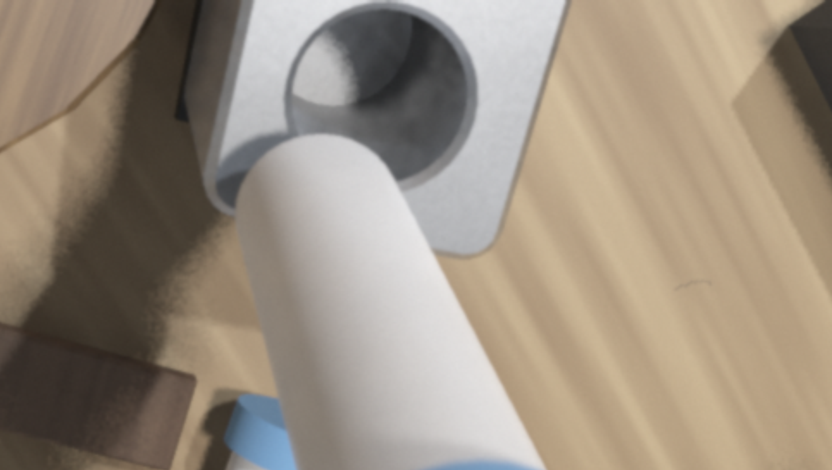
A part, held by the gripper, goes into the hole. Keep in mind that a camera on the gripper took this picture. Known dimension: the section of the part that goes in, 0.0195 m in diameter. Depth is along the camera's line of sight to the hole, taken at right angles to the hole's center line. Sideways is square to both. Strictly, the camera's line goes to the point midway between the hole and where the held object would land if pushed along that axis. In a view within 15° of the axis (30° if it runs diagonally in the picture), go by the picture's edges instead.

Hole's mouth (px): (381, 101)
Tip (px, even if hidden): (316, 211)
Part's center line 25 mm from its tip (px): (349, 296)
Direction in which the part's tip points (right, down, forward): [-0.17, -0.46, 0.87]
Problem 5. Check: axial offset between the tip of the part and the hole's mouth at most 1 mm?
No
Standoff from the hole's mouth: 10.4 mm
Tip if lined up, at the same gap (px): (397, 124)
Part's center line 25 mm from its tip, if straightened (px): (348, 288)
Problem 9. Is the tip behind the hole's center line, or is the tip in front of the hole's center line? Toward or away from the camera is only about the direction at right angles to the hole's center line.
Behind
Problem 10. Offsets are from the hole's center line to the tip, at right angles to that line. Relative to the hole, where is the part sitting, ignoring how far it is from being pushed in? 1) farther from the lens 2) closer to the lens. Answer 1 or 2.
1
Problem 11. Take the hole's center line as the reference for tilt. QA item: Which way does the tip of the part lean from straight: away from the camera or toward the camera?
The tip leans 2° toward the camera.
